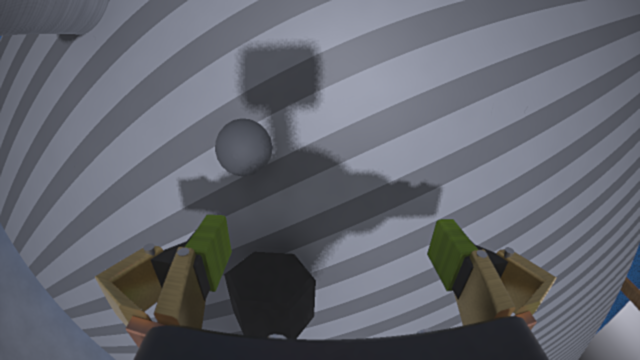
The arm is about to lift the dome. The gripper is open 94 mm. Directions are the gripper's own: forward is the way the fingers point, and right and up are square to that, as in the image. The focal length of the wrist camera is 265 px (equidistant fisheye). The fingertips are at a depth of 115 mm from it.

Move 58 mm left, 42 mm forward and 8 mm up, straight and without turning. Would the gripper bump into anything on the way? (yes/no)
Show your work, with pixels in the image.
Path of the gripper's tip: [333, 239] to [229, 182]
Height above the table: 53 mm to 11 mm
Nothing is in the way.
Answer: no

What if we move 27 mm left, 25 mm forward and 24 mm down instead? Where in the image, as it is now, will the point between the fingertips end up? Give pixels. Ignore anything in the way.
[280, 247]

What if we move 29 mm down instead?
[329, 285]
